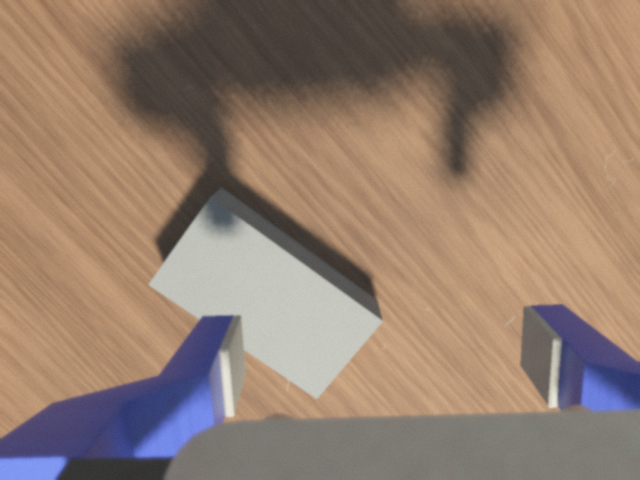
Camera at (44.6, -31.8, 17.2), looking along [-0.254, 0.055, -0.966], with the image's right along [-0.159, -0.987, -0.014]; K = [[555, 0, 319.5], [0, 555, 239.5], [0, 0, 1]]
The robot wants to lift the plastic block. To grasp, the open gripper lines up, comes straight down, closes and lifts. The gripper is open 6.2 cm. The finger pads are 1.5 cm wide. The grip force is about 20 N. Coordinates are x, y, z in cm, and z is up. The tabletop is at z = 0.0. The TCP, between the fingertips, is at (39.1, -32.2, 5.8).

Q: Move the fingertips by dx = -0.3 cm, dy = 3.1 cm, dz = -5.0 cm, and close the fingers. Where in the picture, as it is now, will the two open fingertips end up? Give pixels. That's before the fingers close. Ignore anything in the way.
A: (172, 296) and (368, 289)

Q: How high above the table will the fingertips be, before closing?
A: 0.8 cm

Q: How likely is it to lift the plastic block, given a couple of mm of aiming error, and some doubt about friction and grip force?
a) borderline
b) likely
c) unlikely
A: c
